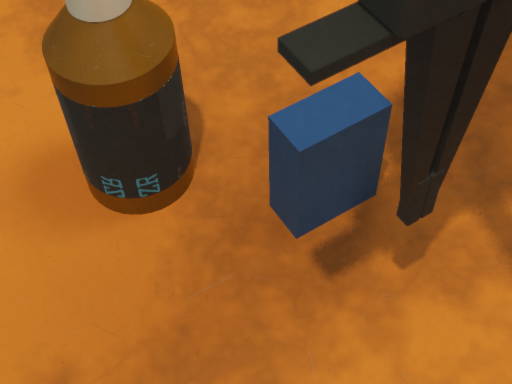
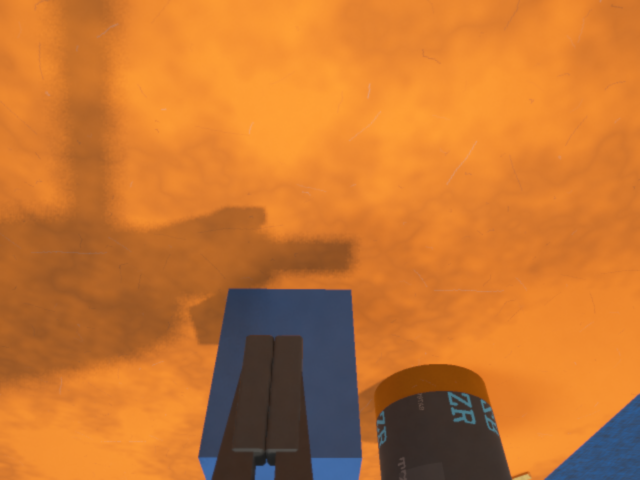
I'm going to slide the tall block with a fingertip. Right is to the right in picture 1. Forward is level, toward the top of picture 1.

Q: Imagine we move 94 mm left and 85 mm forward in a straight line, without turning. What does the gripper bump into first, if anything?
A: The tall block
